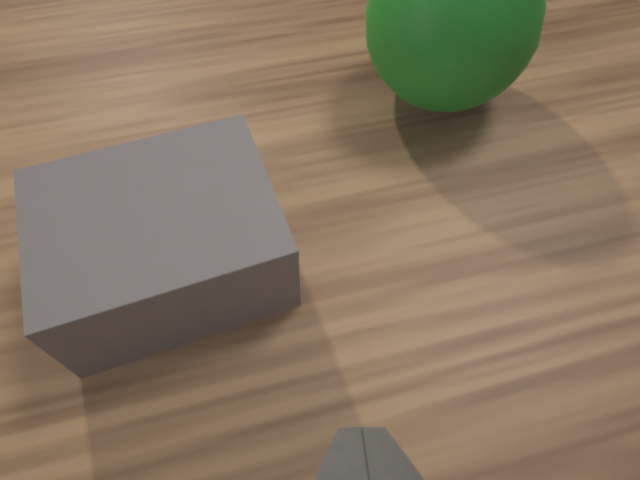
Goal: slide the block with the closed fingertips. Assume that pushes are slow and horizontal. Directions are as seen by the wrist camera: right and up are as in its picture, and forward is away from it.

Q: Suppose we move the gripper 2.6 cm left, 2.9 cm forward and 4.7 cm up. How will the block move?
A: It slides, and turns counterclockwise by about 30° (seen from above).

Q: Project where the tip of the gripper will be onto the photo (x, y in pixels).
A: (249, 212)

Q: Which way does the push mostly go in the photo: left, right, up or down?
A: up

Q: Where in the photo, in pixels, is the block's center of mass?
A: (164, 241)

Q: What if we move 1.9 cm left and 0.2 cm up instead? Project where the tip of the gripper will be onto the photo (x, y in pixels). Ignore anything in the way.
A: (268, 431)

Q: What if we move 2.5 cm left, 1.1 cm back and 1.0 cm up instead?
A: (224, 407)

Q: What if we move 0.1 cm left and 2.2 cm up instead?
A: (353, 330)
